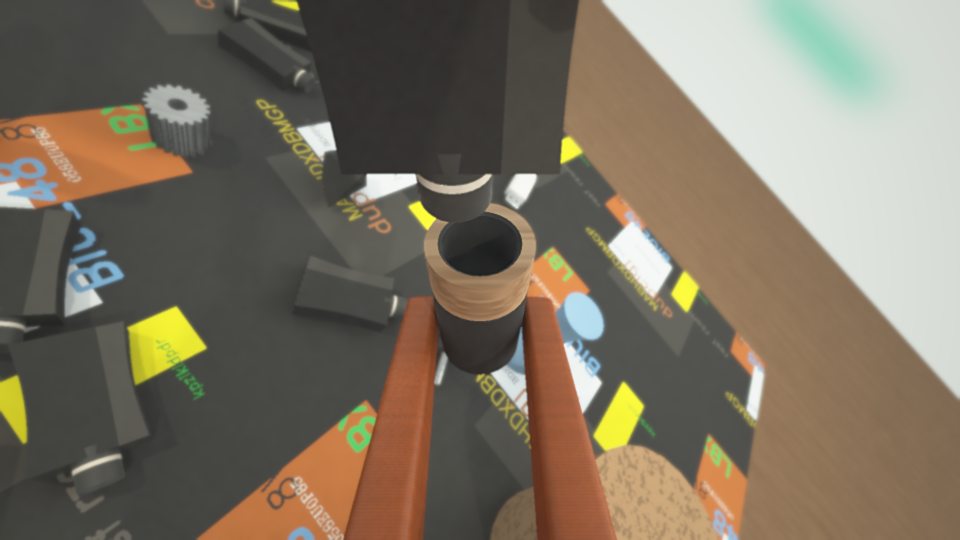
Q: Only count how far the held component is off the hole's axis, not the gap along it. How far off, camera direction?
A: 3.6 mm too far from the camera.
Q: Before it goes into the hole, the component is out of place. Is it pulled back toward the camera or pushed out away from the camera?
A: Pushed out
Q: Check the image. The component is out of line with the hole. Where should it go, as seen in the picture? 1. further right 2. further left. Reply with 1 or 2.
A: 1
